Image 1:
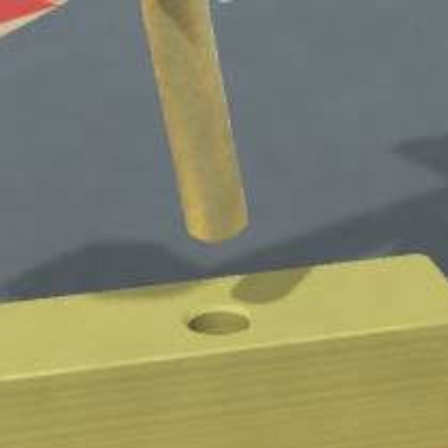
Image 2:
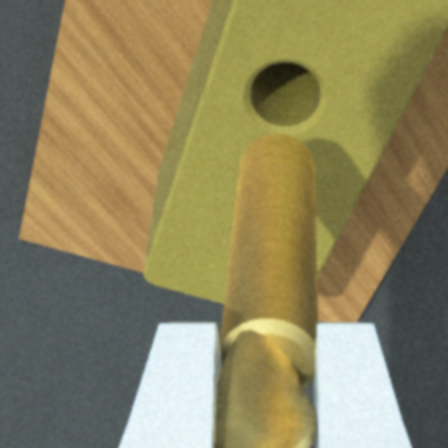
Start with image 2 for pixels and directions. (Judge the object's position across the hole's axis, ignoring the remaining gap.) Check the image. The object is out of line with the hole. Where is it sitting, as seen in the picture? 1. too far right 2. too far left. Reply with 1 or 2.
2
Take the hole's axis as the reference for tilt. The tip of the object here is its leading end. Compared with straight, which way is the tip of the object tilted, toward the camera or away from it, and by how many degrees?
Away from the camera, 10°
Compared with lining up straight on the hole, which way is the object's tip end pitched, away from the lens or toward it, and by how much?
Away from the lens, 10°
